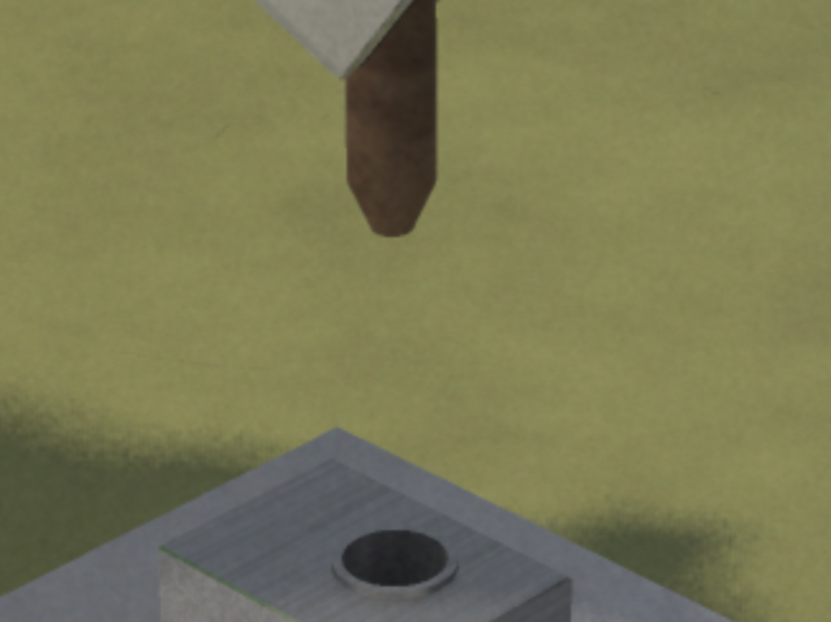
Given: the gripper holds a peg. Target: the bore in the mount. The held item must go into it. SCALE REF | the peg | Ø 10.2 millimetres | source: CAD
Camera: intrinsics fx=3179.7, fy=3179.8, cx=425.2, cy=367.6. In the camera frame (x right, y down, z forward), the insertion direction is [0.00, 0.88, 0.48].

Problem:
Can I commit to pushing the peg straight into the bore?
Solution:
Yes. It's lined up and straight, so guide it straight in.
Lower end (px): (392, 227)
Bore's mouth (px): (395, 557)
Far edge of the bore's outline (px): (394, 529)
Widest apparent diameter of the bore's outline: 106 px
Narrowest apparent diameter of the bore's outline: 57 px
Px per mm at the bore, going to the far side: 4.5
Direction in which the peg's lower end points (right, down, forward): [0.00, 0.88, 0.48]
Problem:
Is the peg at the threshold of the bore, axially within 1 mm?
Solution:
No
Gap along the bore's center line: 44.0 mm
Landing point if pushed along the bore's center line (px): (395, 557)
